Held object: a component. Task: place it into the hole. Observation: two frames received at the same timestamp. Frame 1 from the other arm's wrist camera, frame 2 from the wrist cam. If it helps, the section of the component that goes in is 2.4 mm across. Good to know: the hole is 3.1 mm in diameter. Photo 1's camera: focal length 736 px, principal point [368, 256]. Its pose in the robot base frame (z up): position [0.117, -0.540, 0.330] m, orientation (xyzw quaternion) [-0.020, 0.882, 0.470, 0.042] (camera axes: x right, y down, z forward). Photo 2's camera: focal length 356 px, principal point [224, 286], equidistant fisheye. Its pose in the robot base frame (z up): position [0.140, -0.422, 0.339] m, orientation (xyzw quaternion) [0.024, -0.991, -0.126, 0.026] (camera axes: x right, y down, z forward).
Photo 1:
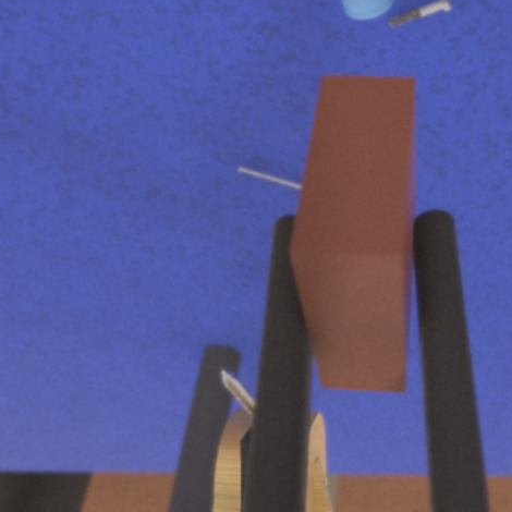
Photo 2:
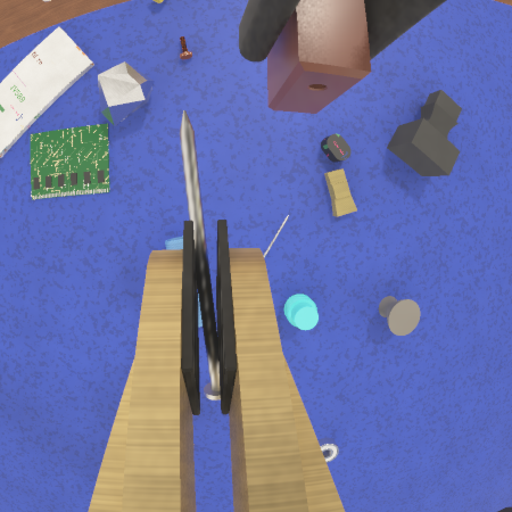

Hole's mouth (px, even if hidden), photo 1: [365, 342]
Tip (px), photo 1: [222, 370]
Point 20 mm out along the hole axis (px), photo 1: [372, 399]
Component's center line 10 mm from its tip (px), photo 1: [242, 394]
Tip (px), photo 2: [184, 110]
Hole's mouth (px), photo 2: [317, 87]
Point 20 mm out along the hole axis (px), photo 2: [318, 199]
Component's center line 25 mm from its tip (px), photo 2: [201, 263]
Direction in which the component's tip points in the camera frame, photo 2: [-0.10, -0.95, -0.30]
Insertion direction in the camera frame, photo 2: [0.00, -0.97, -0.23]
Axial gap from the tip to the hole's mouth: 6.2 mm
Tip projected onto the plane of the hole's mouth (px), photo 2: [185, 75]
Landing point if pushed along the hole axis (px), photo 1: [213, 351]
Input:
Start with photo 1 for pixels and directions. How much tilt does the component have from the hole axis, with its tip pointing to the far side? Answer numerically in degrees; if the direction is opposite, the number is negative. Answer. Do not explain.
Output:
-1.2
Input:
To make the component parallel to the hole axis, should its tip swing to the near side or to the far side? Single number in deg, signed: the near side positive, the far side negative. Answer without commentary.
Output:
-1.2
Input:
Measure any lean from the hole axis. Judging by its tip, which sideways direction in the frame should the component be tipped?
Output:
Right
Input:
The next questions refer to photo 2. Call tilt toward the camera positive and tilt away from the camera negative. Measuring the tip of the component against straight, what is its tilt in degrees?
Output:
+4.7°
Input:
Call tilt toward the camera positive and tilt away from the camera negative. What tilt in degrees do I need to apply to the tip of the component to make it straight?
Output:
-4.7°
